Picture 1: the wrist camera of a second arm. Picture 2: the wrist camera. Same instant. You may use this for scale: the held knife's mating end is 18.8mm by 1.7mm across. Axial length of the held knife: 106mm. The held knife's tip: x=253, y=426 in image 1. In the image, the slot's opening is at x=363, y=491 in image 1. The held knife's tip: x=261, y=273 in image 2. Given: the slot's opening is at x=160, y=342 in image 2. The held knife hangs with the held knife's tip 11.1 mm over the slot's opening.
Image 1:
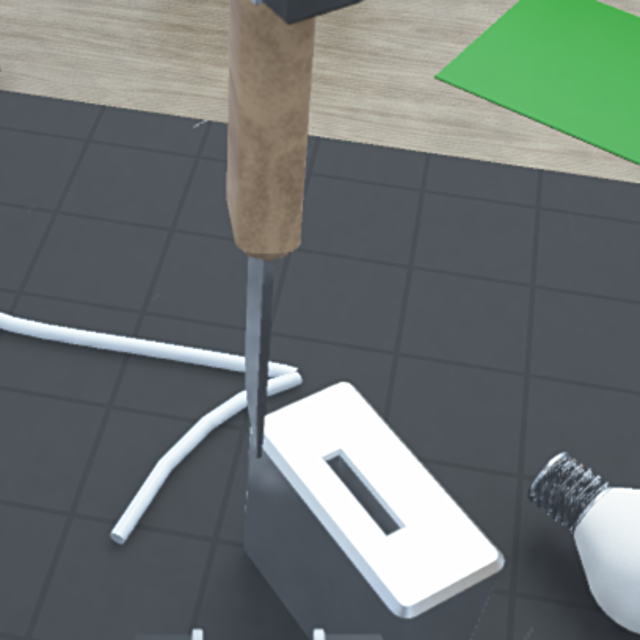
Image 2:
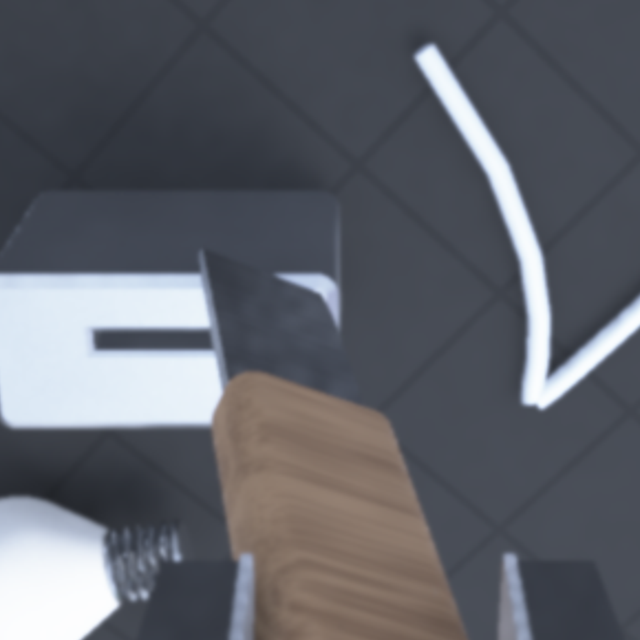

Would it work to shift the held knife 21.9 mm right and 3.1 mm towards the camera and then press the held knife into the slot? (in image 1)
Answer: Not yet. Swing the held knife's rear end 11° towards the camera, pivoting on its tip. Turn it 26° counterclockwise, as seen from its rear end. Then make that move, and guide it straight in.
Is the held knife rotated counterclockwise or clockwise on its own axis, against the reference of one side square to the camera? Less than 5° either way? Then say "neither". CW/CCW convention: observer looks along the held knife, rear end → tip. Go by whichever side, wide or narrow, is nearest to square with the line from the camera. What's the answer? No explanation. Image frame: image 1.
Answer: Counterclockwise
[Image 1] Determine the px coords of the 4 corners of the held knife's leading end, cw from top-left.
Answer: x=246, y=396, x=250, y=396, x=261, y=458, x=256, y=458
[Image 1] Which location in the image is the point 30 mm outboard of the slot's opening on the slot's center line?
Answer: x=385, y=382
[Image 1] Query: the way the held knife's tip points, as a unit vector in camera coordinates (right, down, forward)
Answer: [-0.02, 0.70, 0.72]
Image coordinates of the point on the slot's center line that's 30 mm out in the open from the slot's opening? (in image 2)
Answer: x=133, y=430
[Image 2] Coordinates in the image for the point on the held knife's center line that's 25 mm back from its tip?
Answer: x=284, y=360
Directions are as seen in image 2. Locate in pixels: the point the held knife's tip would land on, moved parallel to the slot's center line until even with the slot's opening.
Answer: x=266, y=246
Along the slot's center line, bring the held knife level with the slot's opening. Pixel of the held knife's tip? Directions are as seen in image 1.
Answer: x=251, y=463
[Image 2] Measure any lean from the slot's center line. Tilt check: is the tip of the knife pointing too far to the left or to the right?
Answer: left
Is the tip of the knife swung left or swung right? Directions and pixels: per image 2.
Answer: It's swung left.
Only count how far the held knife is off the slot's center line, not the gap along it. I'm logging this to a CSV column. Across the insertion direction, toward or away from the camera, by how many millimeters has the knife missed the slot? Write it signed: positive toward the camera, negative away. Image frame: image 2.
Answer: 18.7
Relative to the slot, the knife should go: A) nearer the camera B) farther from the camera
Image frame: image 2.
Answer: B
